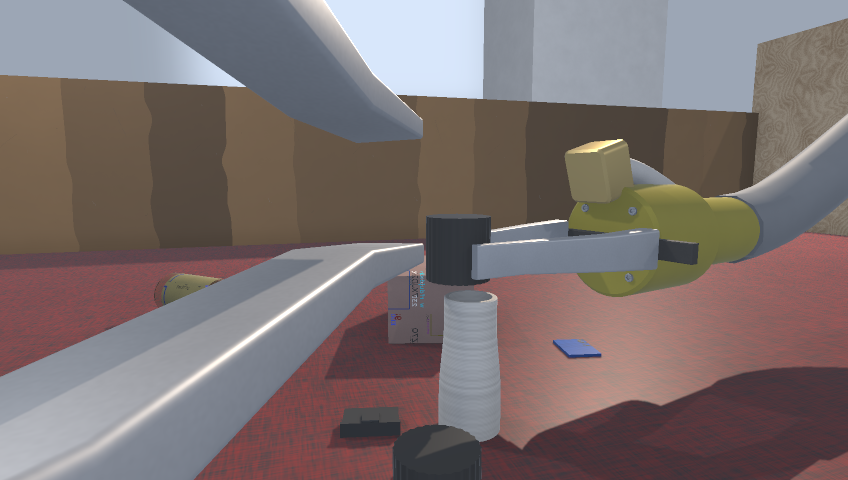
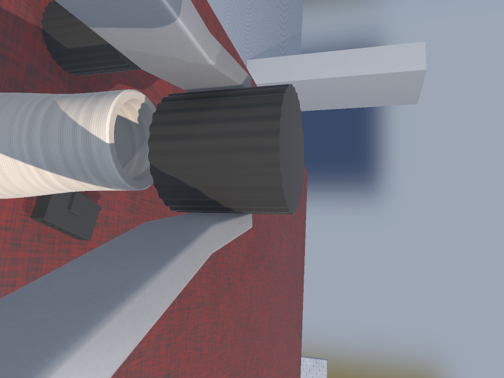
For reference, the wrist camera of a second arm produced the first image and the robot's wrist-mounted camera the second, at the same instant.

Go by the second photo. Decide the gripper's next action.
Shift the grasped lid 4 mm toward the top of the picture and 5 mm toward the viewer. Then slide it straight on.
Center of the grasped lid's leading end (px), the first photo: [457, 278]
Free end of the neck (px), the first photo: [470, 296]
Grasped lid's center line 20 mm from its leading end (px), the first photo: [458, 238]
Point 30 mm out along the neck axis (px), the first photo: [471, 236]
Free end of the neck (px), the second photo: [140, 140]
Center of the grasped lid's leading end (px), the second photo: [180, 153]
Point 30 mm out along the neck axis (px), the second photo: [248, 135]
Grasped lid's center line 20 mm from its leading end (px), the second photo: [250, 151]
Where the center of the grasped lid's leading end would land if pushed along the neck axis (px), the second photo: [151, 154]
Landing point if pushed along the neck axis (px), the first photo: [457, 296]
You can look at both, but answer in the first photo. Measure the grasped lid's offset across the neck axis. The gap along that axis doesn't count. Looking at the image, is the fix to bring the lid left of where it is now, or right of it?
The fix is to bring it right.
